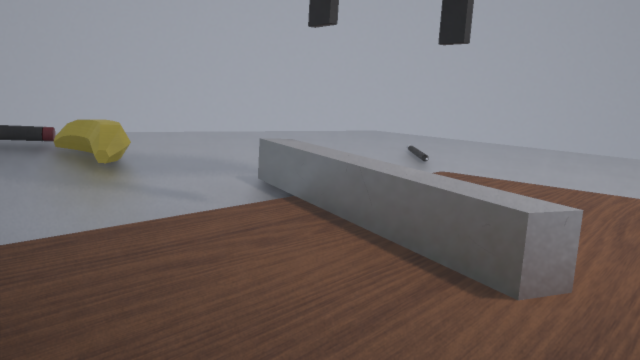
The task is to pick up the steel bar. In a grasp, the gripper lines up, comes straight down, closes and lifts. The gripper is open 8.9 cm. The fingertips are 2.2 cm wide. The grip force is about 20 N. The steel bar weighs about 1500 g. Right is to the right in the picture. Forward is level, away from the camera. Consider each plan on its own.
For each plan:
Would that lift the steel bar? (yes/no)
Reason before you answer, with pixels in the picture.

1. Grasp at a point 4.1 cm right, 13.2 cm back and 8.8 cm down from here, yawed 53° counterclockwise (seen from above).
Open fingertips: (581, 300) and (507, 227)
Their height above the table: 1.2 cm
Way in: clear.
The fingers overlap it by 1.8 cm from their tips.
They meet a corner or a slope.
That's too steep for friction to hold.
Answer: no

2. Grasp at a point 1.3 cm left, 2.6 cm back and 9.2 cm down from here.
Open fingertips: (289, 204) and (424, 198)
Their height above the table: 0.8 cm
Way in: clear.
The fingers overlap it by 2.2 cm from their tips.
Width at the pads: 2.7 cm
Once gripped, the pads press on it head-on.
Weight: about 1500 g
Center of mass: (361, 188), 0.0 cm horizontally from the middle of where it's gripped
The pads can hold that.
Answer: yes
